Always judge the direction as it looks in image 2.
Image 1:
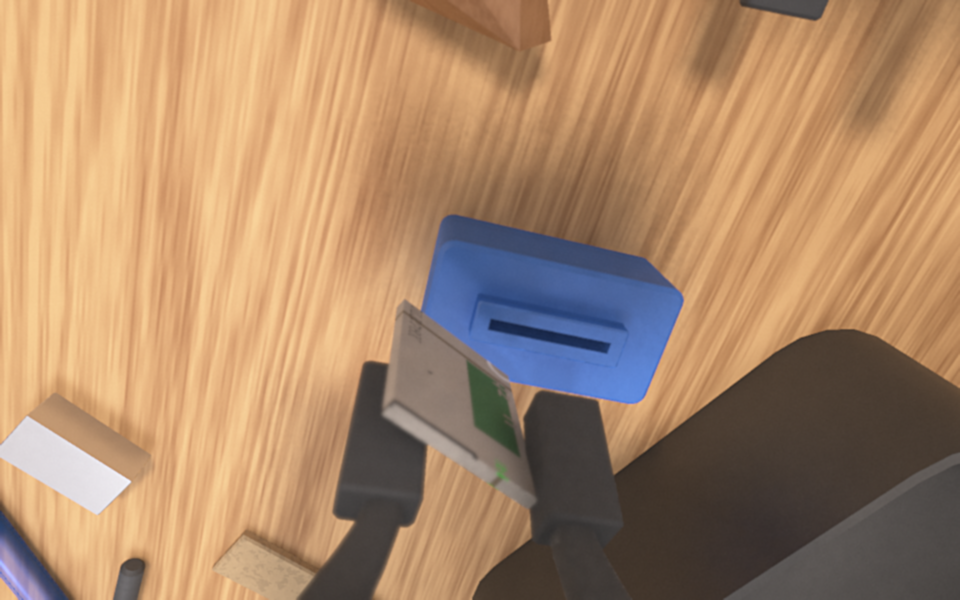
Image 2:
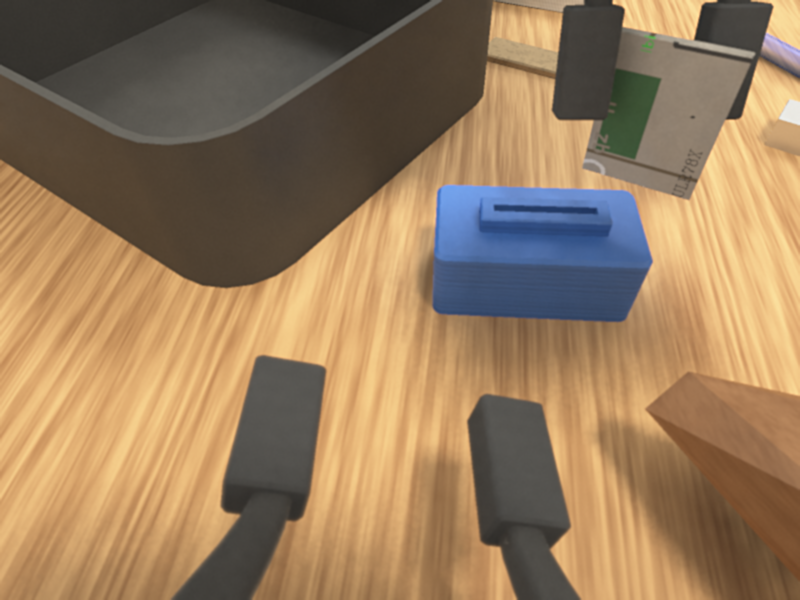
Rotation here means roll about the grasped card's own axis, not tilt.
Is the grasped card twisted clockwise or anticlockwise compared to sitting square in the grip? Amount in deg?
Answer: 27.6 deg clockwise
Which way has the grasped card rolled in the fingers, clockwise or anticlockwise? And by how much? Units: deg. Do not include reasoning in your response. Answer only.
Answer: 27.6 deg clockwise
